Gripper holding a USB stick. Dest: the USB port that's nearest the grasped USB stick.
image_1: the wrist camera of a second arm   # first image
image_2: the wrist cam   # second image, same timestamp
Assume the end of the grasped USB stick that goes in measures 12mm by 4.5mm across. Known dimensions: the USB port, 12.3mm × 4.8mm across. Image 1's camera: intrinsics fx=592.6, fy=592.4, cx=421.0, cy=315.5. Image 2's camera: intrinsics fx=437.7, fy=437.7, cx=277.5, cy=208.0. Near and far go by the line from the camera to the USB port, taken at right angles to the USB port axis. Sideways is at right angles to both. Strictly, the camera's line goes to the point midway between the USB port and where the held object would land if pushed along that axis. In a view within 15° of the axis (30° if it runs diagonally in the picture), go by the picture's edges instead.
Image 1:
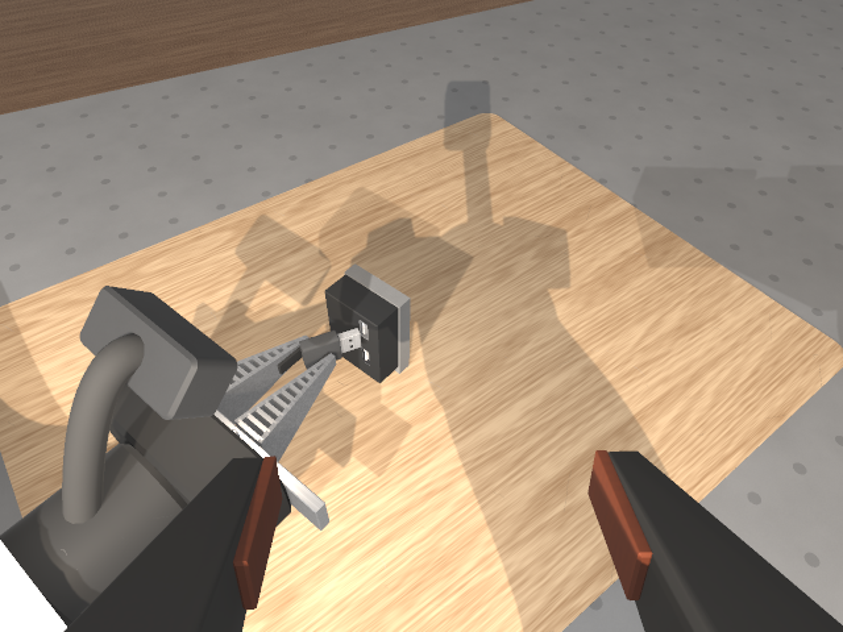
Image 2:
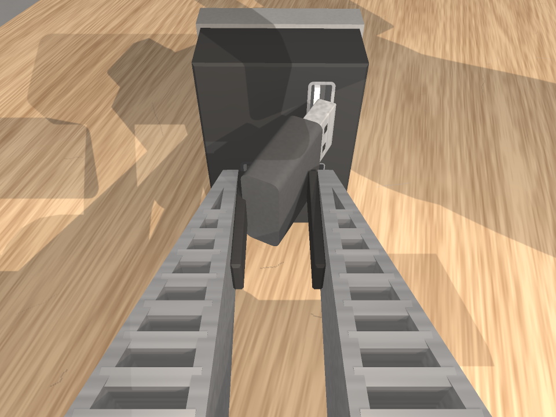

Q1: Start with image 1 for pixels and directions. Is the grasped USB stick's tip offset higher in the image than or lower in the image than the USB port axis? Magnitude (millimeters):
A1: Lower, 1.4 mm

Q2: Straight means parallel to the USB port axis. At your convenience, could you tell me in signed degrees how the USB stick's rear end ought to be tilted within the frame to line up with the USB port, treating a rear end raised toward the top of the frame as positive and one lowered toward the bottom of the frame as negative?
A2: -23°

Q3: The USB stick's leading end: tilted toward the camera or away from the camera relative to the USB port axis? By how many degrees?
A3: Toward, 14 degrees

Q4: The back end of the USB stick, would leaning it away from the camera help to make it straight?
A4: No

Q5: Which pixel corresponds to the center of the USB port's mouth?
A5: (363, 330)

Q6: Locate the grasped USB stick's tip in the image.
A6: (359, 337)

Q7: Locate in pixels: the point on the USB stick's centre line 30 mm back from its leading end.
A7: (307, 354)

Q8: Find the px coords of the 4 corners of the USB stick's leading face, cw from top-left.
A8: (357, 327), (360, 333), (361, 347), (358, 341)

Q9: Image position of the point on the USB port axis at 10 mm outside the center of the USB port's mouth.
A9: (351, 341)

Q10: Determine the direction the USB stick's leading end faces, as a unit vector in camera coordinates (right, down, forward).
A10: [0.91, -0.30, 0.28]

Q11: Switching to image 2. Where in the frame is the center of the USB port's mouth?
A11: (319, 107)

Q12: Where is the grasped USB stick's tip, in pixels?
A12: (325, 122)

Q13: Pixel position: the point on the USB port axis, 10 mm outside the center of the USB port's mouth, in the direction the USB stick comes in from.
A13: (322, 132)

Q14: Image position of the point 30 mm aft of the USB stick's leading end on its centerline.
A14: (266, 205)

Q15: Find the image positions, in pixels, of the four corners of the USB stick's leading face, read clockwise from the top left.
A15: (318, 97), (336, 102), (331, 144), (314, 139)

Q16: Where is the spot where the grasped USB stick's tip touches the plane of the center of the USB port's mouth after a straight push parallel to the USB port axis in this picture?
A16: (323, 110)

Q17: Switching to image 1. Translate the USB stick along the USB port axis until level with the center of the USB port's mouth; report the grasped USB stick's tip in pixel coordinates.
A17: (365, 332)

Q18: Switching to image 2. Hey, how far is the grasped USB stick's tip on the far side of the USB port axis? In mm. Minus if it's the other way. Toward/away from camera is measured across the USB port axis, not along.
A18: 1.2

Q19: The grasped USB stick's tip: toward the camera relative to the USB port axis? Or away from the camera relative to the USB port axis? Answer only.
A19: Away
